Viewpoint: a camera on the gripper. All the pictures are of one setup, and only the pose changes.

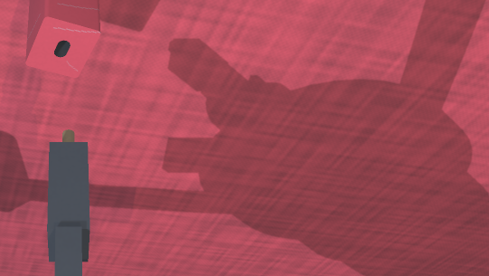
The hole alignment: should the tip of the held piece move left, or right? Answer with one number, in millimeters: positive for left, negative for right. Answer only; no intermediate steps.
1.6
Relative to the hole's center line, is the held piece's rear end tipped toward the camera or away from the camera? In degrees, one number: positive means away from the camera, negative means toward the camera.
0.0
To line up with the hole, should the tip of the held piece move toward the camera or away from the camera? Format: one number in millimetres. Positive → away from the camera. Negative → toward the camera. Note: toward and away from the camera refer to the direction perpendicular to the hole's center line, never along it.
-3.8
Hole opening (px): (62, 48)

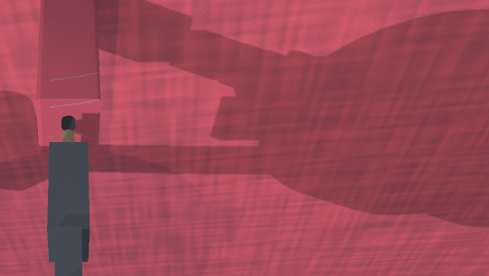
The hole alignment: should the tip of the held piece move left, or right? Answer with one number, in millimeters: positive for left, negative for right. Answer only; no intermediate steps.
0.0
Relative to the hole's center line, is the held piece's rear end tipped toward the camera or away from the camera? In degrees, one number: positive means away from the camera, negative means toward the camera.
0.0
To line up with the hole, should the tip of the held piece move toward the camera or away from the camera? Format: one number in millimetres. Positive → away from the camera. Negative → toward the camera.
0.0
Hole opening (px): (68, 123)

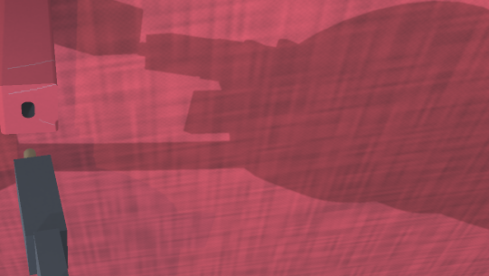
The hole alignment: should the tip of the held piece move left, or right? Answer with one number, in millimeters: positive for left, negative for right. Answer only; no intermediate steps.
0.0
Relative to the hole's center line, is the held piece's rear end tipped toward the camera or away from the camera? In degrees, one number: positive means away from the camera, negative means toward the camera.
-5.7
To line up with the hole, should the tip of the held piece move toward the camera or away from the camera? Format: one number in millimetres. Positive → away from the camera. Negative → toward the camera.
-3.3
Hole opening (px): (28, 109)

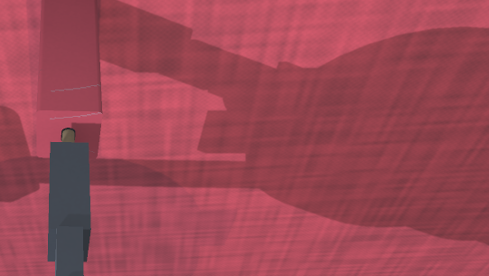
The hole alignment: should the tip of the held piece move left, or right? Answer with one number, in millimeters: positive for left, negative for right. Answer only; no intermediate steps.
0.0
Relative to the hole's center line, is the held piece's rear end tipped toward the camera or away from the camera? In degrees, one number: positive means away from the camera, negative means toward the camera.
0.0
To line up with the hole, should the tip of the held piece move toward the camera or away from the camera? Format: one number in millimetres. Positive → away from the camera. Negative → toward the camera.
-0.1
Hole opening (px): (68, 135)
